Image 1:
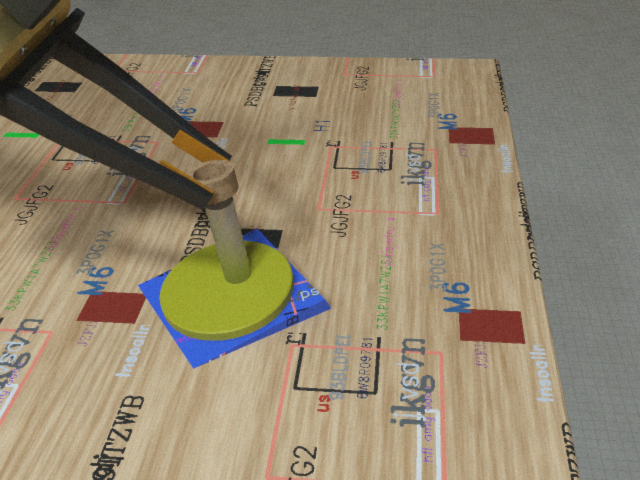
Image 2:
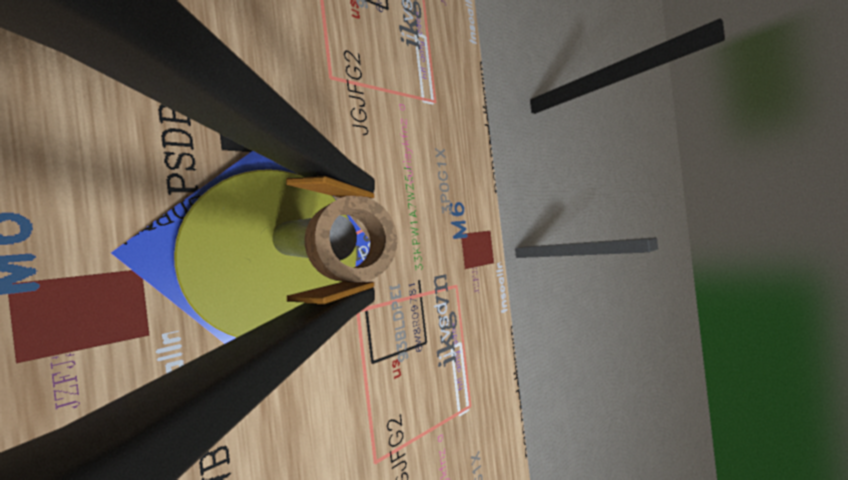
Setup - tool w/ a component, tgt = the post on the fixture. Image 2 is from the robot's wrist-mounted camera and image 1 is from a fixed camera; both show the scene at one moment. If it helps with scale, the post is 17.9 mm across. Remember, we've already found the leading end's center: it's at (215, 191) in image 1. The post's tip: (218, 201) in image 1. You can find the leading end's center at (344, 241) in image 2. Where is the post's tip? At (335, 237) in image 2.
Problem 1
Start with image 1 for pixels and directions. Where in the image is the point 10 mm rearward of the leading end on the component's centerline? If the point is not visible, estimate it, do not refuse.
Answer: (210, 177)

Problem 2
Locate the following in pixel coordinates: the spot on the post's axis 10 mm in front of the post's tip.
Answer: (215, 187)

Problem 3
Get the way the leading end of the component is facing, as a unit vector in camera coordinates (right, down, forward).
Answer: [0.17, 0.82, 0.55]

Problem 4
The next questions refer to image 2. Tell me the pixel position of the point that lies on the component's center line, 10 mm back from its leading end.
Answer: (355, 239)

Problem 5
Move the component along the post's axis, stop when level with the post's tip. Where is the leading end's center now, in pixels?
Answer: (336, 241)

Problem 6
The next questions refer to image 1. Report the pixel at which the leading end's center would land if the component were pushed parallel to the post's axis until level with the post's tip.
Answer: (218, 202)

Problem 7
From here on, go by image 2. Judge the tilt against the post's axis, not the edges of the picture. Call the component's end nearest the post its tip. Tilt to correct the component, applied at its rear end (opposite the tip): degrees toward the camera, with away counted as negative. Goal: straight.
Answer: -4°

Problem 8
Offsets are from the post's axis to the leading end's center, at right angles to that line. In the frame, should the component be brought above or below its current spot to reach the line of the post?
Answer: Above

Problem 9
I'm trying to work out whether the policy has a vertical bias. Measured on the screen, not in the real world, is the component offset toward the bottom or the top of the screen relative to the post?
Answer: Bottom

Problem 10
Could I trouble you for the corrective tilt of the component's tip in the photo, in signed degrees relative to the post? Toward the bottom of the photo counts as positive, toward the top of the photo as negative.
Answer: -5°
